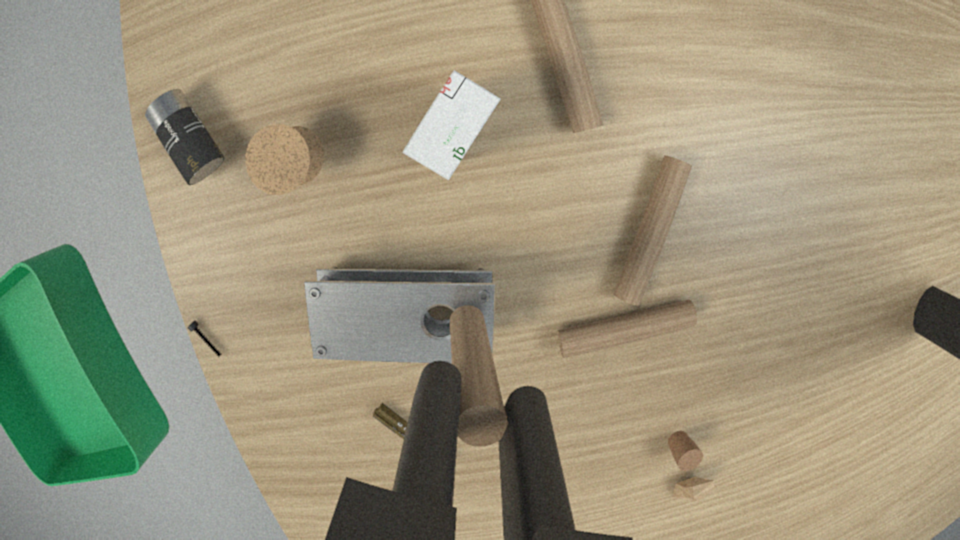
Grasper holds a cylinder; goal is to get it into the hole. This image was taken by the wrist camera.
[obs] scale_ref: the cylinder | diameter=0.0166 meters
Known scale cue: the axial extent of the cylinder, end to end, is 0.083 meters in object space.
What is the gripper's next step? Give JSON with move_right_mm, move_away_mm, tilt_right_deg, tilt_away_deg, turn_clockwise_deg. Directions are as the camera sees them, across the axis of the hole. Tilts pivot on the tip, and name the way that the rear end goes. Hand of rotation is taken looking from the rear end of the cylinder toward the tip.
{"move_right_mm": -12.9, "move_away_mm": 2.9, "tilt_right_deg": -3, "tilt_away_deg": 0, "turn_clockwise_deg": 0}
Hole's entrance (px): (440, 322)
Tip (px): (467, 321)
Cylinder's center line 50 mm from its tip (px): (474, 374)
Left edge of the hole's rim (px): (423, 321)
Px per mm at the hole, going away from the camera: 1.9
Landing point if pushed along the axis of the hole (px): (467, 318)
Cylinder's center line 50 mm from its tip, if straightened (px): (468, 374)
